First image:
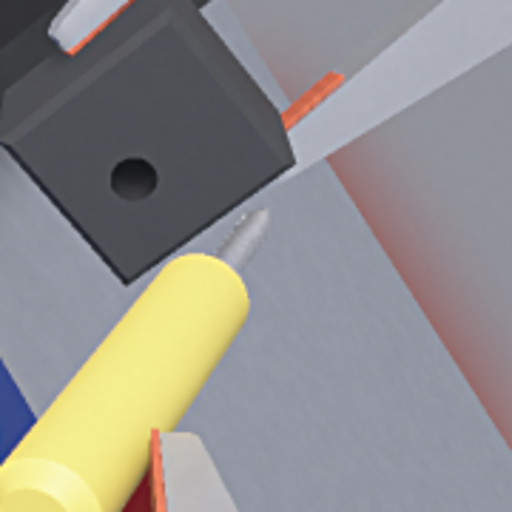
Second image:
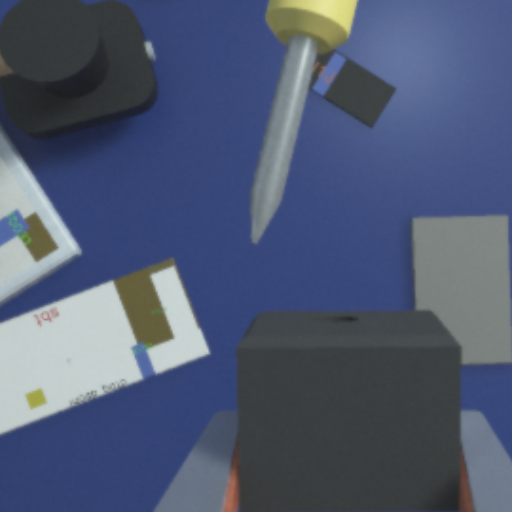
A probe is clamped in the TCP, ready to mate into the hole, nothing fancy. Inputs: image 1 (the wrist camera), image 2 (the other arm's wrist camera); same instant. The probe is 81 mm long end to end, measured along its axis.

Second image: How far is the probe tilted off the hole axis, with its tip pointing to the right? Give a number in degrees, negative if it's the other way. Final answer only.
-13.8

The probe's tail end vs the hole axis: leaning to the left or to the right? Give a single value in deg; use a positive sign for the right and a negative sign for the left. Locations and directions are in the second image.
13.8

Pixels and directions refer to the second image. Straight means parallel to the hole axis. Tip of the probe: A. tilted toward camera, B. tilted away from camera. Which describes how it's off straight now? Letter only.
A

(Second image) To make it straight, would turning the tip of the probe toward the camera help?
No

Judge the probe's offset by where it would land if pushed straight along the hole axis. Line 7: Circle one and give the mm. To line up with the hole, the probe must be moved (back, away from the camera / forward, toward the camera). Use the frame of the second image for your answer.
Back, away from the camera, 13.1 mm

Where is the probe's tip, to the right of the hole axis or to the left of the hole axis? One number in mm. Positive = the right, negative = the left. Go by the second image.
-11.0

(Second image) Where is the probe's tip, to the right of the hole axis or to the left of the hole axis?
Left
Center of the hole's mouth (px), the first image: (133,179)
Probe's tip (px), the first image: (267,210)
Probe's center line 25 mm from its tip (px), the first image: (213,283)
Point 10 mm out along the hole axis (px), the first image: (136,207)
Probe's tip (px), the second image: (254,243)
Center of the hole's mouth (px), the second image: (336,319)
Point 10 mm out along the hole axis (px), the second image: (335,249)
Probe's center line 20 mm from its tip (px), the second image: (289,98)
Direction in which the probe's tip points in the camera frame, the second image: [-0.22, 0.97, -0.14]
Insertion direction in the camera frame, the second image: [0.01, 0.99, 0.13]
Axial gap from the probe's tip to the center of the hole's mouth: 11.6 mm
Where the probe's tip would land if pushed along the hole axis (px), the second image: (255,332)
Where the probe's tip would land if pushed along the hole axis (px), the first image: (258,178)

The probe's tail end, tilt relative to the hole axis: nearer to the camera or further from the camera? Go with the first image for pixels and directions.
Nearer

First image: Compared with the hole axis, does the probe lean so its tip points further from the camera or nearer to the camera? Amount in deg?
Further, 4.8°

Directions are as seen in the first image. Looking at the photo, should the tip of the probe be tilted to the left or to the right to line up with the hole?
To the left.

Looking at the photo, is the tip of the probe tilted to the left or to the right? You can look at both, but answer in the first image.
To the right.
